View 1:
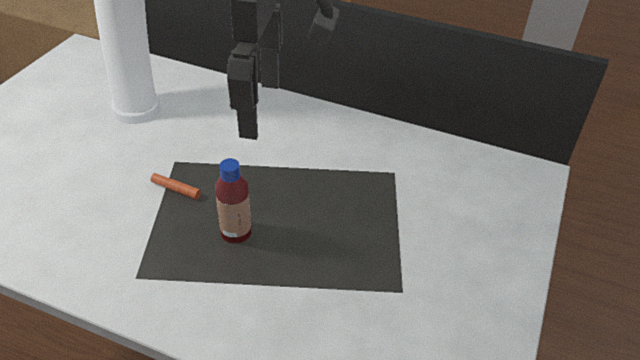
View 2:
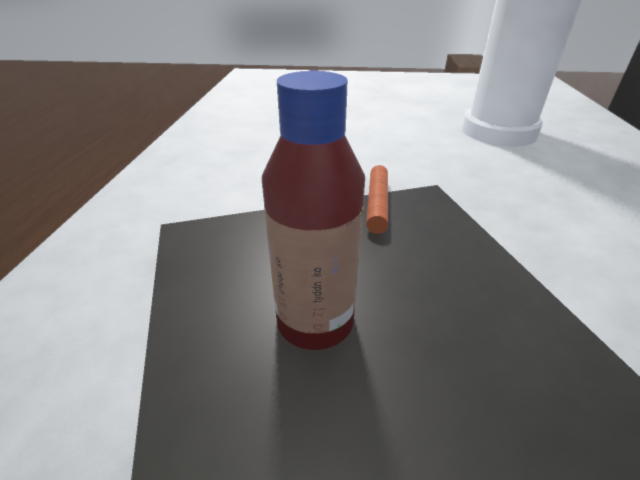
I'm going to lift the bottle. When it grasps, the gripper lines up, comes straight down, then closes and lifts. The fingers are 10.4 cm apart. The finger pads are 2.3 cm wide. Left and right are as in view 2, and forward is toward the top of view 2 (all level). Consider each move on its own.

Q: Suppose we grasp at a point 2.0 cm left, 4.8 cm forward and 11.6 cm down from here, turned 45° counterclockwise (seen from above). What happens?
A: It's held firmly, and lifts cleanly.

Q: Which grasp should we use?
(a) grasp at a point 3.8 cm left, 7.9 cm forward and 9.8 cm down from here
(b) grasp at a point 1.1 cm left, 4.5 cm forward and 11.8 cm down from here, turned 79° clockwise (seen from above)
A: (b)

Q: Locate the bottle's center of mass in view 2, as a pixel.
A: (314, 240)

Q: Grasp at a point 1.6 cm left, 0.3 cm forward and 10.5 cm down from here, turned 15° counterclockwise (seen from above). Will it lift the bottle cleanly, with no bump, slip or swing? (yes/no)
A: no

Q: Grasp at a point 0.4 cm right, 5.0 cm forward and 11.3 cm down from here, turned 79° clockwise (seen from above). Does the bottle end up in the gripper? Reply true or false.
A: false

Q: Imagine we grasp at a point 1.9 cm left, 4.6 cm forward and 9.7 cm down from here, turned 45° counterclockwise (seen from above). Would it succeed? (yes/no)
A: yes

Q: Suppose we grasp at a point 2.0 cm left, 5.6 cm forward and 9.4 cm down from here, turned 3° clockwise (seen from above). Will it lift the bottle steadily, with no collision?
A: Yes.

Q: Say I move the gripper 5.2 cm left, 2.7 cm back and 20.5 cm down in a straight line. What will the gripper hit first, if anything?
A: Nothing
